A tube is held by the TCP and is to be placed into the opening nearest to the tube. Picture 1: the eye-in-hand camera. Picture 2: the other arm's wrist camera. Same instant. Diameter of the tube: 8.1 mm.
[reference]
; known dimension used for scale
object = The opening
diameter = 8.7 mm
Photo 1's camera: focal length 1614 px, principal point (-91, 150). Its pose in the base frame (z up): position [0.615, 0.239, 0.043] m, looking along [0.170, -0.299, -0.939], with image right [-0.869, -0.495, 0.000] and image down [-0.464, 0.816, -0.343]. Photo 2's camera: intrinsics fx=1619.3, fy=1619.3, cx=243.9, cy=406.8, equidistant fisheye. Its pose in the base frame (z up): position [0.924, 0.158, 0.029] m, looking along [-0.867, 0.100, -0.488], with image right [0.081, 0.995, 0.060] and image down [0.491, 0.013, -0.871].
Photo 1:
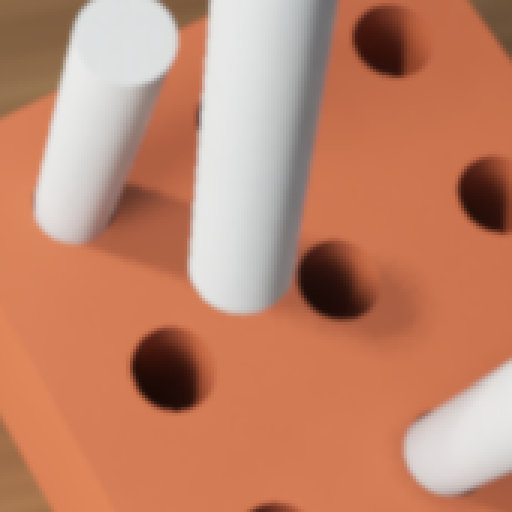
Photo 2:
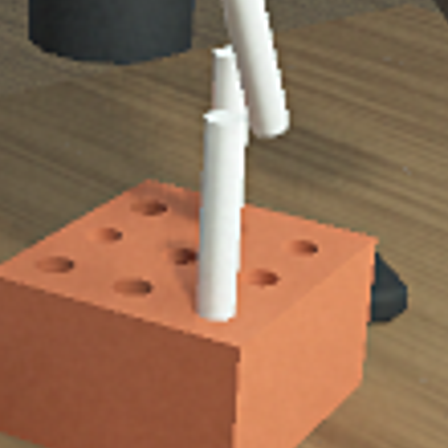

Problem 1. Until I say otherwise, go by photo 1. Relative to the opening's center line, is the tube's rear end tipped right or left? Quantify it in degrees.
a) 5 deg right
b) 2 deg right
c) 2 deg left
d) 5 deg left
d

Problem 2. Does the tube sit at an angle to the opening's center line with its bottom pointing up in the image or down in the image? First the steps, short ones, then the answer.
Bottom at (240, 276)
20 mm back along its center line: (261, 109)
If it were straight, that would be at (296, 197)
The difference has a component of 94.1 px up in the image
At about 13.6 px/mm, that's 94.1 / 13.6 = 6.9 mm
Its rear end leans asin(6.9 / 20) = 20° that way, so its bottom points down in the image
So: Down

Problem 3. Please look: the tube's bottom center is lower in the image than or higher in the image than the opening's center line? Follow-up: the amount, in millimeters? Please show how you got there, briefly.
Bottom at (240, 276), opening at (172, 369)
Gap along the axis ≈ 34.4 mm
Pushed straight in, it lands at (174, 369)
Its miss has a component of 0.4 px down in the image
Scale that way ≈ 9.89 px/mm
Offset = 0.4 / 9.89 = 0.0 mm
So: 0.0 mm
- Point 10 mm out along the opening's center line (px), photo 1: (189, 346)
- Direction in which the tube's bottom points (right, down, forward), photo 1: [0.08, 0.65, 0.76]
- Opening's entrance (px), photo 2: (259, 277)
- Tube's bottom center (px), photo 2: (269, 126)
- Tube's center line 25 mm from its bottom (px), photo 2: (247, 24)
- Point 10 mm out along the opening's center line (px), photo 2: (262, 234)
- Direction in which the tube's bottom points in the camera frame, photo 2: [0.18, 0.70, 0.69]
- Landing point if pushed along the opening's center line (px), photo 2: (258, 277)
